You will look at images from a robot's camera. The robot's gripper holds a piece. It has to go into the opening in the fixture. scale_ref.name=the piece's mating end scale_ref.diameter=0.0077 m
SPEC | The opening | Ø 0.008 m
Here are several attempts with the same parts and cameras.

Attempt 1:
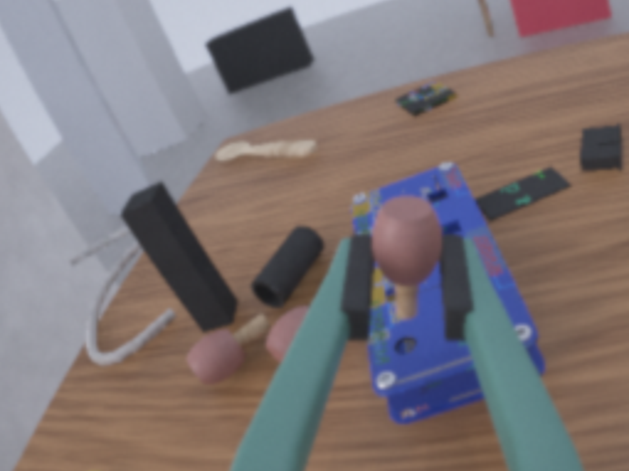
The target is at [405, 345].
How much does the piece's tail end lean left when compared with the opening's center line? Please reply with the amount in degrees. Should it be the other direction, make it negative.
-18

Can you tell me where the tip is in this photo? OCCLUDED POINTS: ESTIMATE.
[407, 312]

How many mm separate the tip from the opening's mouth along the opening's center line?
15.3 mm

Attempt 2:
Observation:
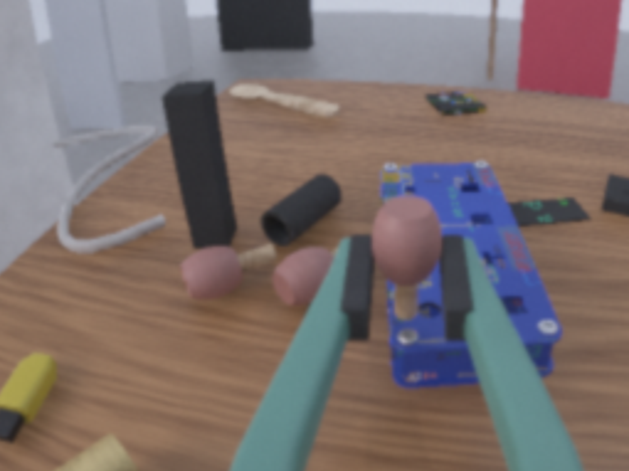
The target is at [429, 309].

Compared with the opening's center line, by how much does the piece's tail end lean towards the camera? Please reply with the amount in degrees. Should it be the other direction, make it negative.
0

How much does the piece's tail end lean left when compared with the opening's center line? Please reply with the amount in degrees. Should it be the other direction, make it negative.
0

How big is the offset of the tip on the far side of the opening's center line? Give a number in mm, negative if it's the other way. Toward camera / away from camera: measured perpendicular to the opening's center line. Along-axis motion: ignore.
-7.5

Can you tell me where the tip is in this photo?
[406, 312]

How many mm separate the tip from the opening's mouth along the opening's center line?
5.1 mm

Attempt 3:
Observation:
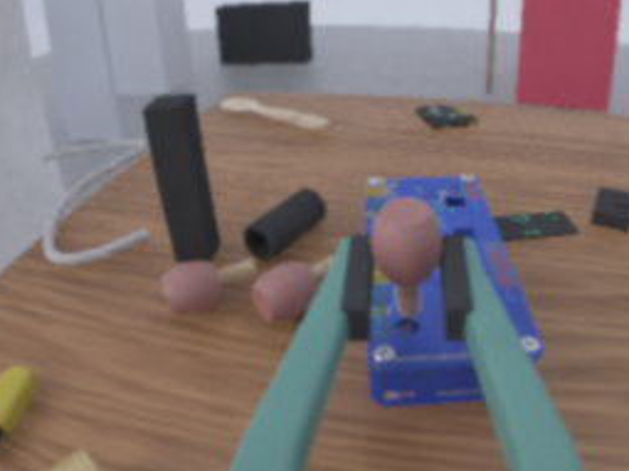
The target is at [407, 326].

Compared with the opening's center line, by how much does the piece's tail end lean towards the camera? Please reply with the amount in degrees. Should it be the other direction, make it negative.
6

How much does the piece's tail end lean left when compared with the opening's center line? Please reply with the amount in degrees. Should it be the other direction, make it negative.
1

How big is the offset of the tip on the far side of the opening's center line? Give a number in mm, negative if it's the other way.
1.3

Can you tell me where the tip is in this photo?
[408, 309]

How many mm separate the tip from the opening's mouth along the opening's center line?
6.6 mm

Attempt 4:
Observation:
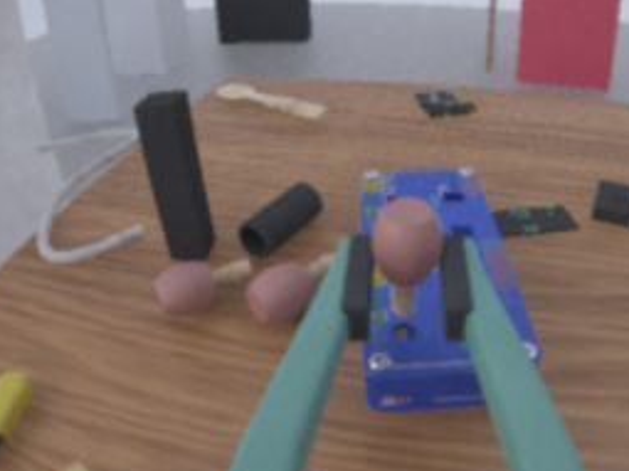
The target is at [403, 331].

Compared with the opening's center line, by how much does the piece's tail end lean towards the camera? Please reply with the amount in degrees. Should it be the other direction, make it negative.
4

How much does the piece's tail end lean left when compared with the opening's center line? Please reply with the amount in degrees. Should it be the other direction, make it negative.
-2

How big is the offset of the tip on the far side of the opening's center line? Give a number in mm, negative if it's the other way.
4.8

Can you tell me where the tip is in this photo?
[403, 309]

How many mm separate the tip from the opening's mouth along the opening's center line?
6.2 mm

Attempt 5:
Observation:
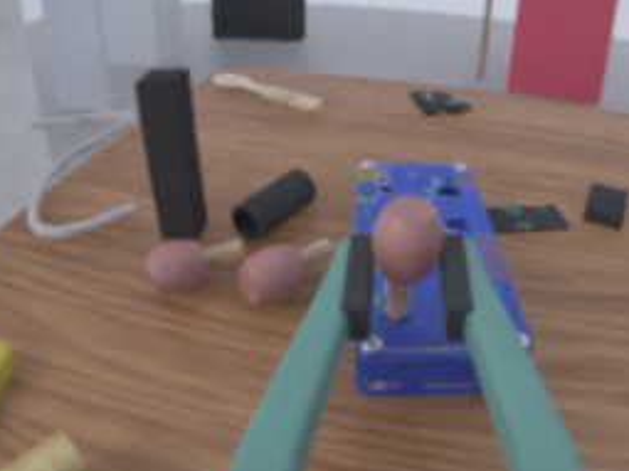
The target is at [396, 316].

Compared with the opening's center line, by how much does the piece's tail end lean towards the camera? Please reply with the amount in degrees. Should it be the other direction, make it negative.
0

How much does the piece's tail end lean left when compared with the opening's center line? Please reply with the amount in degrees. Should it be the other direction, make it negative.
-4

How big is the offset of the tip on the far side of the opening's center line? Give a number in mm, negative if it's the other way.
0.0

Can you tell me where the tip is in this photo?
[396, 311]

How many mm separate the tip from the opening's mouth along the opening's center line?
2.5 mm

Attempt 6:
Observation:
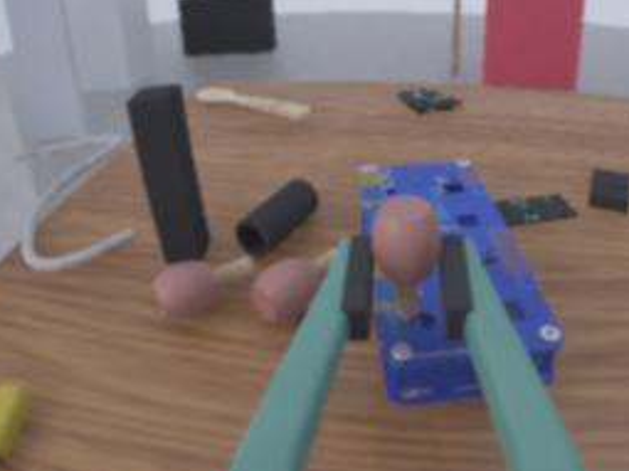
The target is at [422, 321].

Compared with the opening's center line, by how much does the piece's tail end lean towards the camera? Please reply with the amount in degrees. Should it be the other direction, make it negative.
0

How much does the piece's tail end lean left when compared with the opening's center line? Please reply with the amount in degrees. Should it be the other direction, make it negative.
0

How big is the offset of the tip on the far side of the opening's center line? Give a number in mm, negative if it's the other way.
4.3

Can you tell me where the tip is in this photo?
[407, 312]

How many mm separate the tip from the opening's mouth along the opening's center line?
0.1 mm

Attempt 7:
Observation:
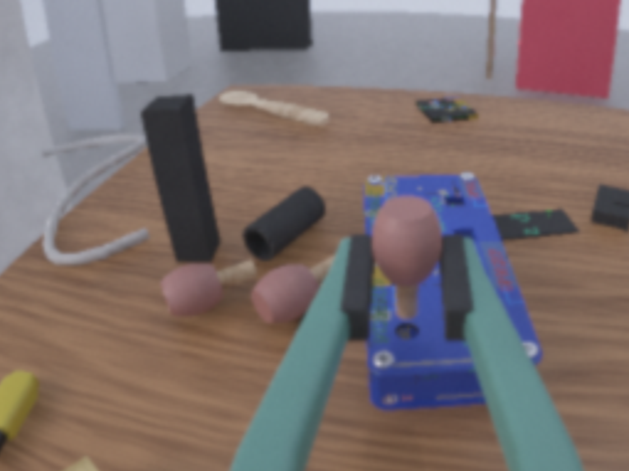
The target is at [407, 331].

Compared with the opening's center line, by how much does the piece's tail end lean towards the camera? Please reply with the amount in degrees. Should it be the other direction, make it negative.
0

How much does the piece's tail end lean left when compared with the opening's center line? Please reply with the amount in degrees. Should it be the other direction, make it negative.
0

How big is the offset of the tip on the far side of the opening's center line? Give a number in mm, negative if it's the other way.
0.0

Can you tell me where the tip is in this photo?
[407, 312]

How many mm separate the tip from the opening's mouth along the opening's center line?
8.8 mm
